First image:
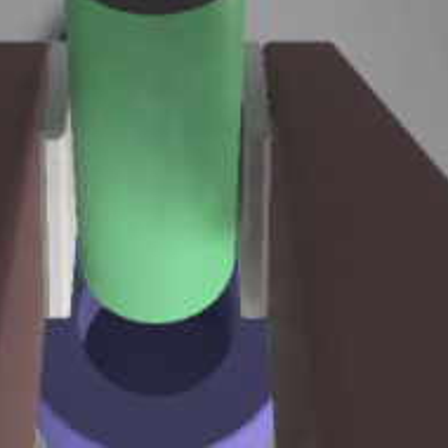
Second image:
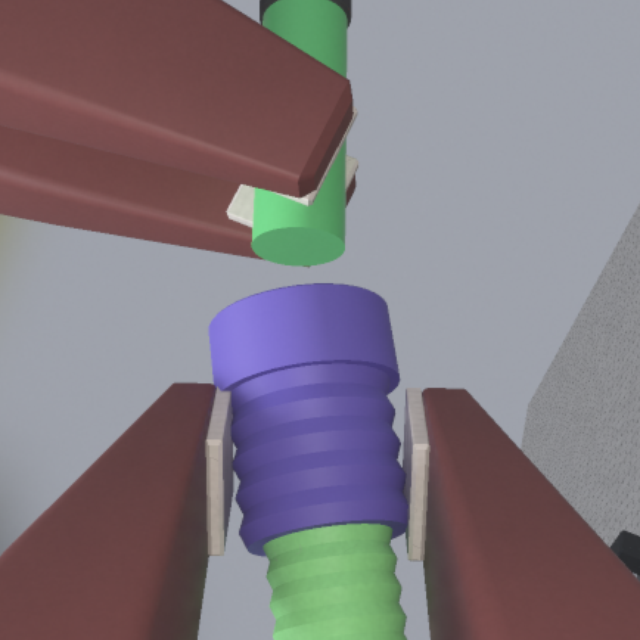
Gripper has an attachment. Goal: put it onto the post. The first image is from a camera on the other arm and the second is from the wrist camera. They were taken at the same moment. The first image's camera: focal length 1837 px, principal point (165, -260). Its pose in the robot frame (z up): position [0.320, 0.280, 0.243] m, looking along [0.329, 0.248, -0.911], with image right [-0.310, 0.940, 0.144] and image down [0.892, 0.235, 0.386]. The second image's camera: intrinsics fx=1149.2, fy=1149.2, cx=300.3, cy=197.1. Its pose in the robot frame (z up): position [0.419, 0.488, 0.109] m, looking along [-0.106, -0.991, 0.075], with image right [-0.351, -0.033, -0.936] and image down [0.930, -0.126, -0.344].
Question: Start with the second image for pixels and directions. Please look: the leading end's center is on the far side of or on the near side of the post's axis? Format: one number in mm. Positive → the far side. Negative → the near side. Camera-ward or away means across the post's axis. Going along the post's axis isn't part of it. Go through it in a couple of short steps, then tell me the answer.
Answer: The second image: leading end at (298, 319), post at (298, 247)
The first image: leading end at (156, 318), post at (156, 252)
Let g be the gap along the axis, d the offset away from the second image's camera, and s the offset to the right in the second image
s ≈ 0.3 mm
In the second image it looks 9.7 mm out along the axis: 0.91 g + 0.42 d = 9.7
In the first image it looks 0.0 mm across the axis (right is positive): -1.0 d - 0.06 s = 0.0
Solving: g = 10.7 mm, d = 0.0 mm
Answer: 0.0
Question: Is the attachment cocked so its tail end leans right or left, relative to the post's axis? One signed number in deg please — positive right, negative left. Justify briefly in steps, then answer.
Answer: Leading end at (298, 319)
30 mm back along its center line: (328, 544)
If it were straight, that would be at (291, 546)
The difference has a component of 36.9 px right
At about 8.09 px/mm, that's 36.9 / 8.09 = 4.6 mm
Its tail end leans asin(4.6 / 30) = 9° that way, so its leading end points left
Answer: 9
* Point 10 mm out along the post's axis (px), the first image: (156, 317)
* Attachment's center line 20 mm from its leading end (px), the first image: (156, 401)
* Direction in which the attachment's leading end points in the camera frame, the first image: [0.01, -0.64, -0.77]
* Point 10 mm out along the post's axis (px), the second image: (296, 314)
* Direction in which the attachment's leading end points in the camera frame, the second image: [-0.13, -0.88, 0.45]
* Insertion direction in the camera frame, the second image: [0.03, -0.89, 0.46]
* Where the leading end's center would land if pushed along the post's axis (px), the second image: (300, 247)
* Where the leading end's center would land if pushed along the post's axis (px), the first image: (156, 249)
